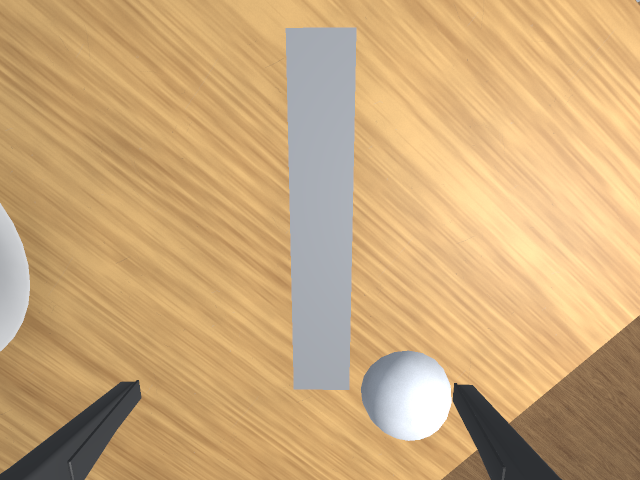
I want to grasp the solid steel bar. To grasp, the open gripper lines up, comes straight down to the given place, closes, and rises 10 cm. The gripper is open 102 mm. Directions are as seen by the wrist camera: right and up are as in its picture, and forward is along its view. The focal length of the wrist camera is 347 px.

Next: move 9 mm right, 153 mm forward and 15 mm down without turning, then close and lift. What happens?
It swings in the fingers, since they grip too far from its center of mass.

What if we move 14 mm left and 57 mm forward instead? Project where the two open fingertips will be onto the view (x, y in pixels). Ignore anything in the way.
(172, 339) and (380, 340)

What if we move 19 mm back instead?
(104, 418) and (480, 423)

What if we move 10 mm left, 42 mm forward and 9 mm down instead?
(167, 368) and (394, 369)

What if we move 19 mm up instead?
(140, 332) and (453, 334)

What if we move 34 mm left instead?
(38, 388) and (349, 391)

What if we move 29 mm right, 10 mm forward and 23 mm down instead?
(236, 439) and (523, 442)
